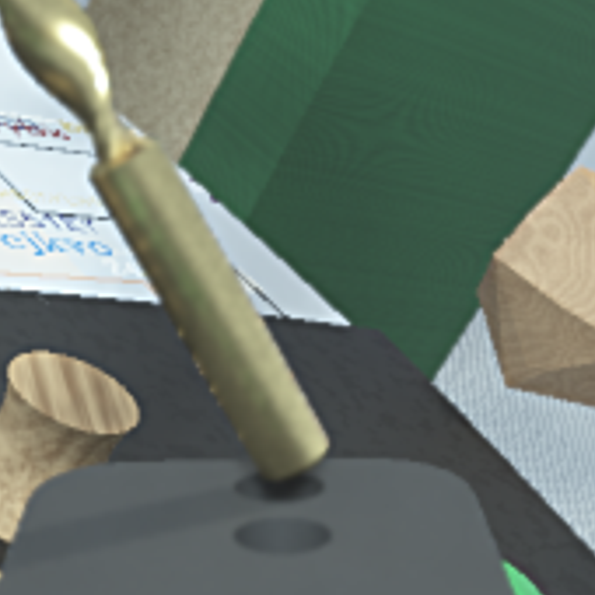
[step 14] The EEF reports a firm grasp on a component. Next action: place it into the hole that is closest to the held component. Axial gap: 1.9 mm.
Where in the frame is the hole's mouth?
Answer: (279, 486)
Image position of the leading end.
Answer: (298, 464)
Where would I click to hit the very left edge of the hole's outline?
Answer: (234, 486)
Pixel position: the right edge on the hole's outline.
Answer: (324, 486)
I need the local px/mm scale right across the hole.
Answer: 11.7
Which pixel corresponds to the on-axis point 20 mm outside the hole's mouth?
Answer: (278, 257)
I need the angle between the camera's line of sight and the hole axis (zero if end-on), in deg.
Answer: 70°
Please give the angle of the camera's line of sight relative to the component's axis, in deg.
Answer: 70°
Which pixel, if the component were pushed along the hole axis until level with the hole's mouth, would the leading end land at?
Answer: (298, 485)
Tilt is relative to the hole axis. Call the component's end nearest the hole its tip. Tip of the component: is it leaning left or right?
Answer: Right.
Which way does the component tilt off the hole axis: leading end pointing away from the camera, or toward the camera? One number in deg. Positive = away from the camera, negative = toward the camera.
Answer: 3
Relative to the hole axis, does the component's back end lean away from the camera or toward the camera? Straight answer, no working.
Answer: toward
